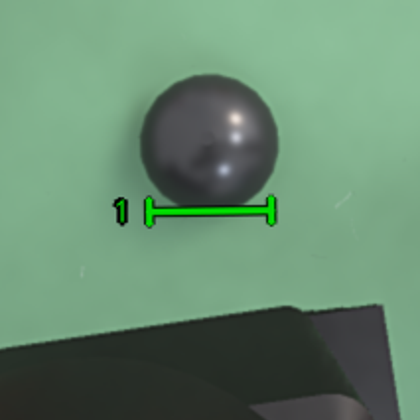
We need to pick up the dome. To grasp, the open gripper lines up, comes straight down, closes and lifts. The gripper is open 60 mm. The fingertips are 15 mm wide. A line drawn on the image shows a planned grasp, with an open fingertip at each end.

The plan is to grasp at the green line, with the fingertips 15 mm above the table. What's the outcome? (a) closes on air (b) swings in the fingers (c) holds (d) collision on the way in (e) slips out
e
